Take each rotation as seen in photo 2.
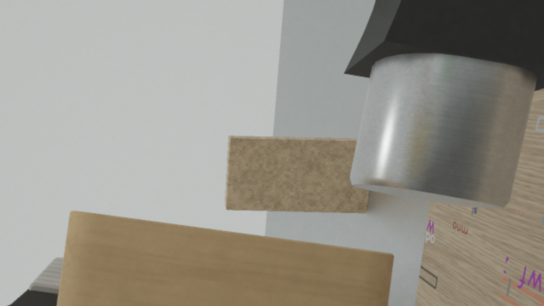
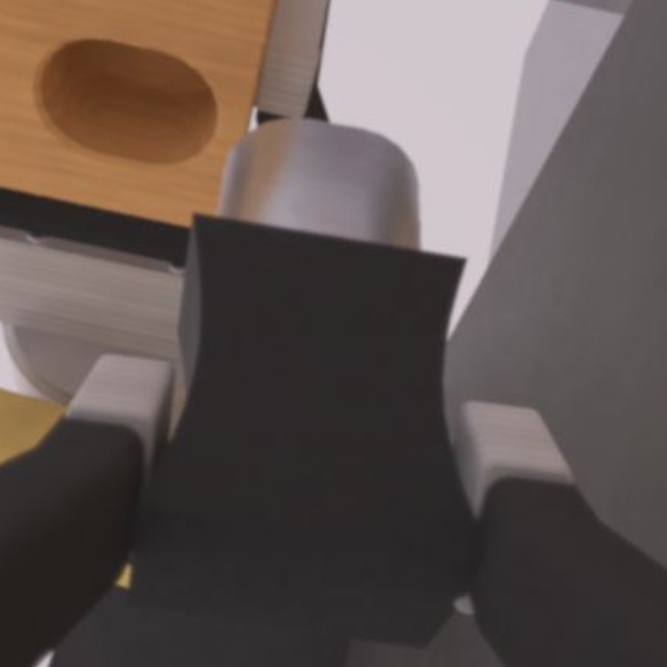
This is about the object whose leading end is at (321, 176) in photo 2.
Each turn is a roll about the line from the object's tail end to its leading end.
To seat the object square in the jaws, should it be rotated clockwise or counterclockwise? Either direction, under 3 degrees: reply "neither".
counterclockwise
